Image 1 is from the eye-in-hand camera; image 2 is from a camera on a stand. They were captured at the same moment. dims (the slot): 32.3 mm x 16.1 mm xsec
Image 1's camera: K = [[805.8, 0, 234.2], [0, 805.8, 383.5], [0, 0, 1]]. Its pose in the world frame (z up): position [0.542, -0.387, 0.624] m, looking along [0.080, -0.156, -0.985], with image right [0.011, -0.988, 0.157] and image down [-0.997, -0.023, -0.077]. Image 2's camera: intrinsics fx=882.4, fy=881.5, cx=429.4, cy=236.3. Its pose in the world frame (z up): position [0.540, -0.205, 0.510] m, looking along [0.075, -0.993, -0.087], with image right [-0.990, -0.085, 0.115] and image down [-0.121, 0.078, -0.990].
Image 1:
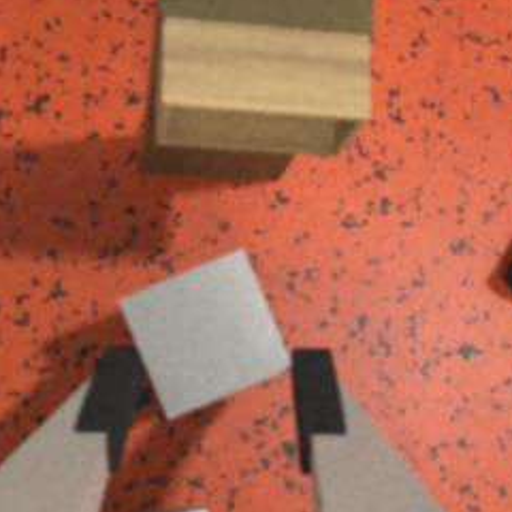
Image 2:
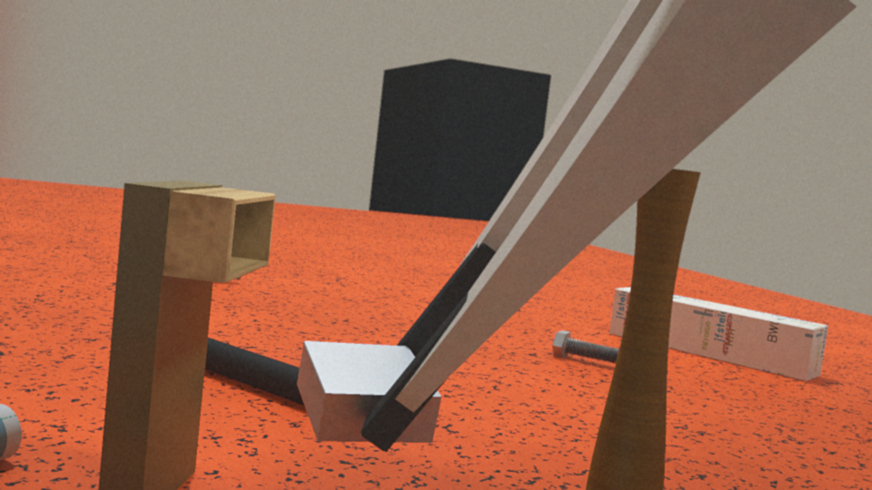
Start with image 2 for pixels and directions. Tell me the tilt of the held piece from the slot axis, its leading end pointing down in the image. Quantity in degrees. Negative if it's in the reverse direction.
4
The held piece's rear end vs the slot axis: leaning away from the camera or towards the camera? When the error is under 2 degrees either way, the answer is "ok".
Away
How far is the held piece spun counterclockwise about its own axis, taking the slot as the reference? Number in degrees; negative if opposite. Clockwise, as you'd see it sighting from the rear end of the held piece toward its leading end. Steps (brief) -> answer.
Across its leading end, its midline runs from (306, 411) to (313, 365)
Matched to the slot, that would run from (306, 412) to (312, 363)
So it's rolled about 10° counterclockwise
So: 10
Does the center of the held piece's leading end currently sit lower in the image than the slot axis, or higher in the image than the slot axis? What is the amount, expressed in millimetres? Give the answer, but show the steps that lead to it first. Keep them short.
Leading end at (309, 388), slot at (253, 235)
Gap along the axis ≈ 19.5 mm
Pushed straight in, it lands at (227, 377)
Its miss has a component of 144.0 px down in the image
Scale that way ≈ 4.26 px/mm
Offset = 144.0 / 4.26 = 33.8 mm
So: 33.8 mm lower
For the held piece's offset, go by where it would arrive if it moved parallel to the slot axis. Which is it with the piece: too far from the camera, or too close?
Too close to the camera, 3.7 mm.
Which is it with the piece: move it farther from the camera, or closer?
Move it farther from the camera, 3.7 mm.
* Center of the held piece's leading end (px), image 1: (182, 276)
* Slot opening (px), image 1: (257, 132)
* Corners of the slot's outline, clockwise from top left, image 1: (170, 106), (359, 121), (333, 154), (163, 143)
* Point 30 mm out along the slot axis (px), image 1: (256, 300)
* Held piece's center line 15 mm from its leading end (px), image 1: (209, 341)
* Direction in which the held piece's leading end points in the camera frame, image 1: [-0.39, -0.92, 0.00]
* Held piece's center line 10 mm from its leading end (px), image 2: (351, 389)
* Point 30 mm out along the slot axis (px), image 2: (376, 250)
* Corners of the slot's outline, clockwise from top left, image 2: (236, 204), (274, 199), (267, 261), (229, 276)
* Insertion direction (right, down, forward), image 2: [-0.99, -0.12, 0.08]
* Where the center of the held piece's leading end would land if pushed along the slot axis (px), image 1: (183, 187)
